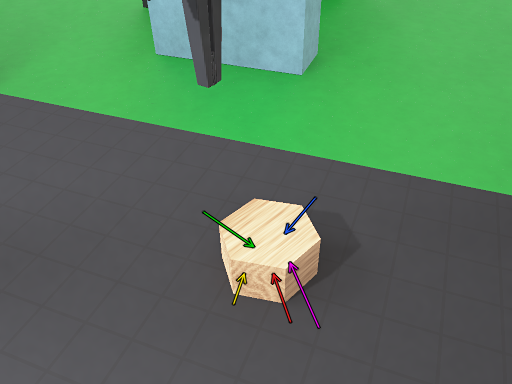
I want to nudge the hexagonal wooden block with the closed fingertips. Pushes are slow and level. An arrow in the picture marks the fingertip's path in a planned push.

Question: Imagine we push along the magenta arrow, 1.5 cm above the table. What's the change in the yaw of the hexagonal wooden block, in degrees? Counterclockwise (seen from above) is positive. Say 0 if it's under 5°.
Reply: 12
